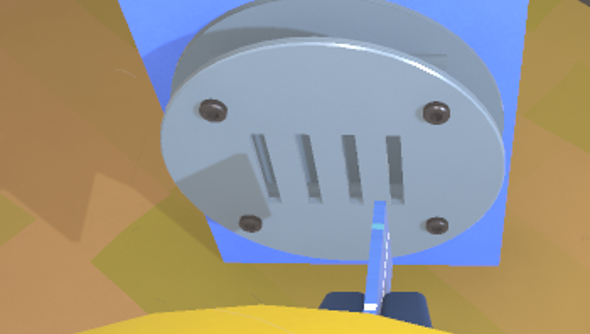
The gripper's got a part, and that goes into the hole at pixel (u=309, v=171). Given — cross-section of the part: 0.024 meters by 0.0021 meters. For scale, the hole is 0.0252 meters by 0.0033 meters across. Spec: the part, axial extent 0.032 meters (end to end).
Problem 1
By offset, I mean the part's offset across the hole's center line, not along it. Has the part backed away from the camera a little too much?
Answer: No

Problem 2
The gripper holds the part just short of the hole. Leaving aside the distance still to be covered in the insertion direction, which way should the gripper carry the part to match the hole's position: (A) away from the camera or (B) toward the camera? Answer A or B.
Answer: A

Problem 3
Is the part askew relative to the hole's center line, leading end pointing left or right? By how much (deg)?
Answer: right, 1°

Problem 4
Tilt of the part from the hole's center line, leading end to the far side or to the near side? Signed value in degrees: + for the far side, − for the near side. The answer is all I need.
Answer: -3

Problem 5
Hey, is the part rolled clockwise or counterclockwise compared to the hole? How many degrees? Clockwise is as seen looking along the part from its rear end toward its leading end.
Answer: 0°
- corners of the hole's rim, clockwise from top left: (293, 134), (309, 134), (322, 204), (309, 203)
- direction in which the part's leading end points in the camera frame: [0.05, -0.87, 0.49]
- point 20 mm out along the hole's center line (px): (300, 245)

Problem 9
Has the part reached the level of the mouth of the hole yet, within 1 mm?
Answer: no
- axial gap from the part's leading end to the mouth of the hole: 27 mm
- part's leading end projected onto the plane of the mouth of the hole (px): (390, 129)
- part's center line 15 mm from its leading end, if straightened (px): (380, 301)
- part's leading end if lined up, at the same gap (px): (296, 272)
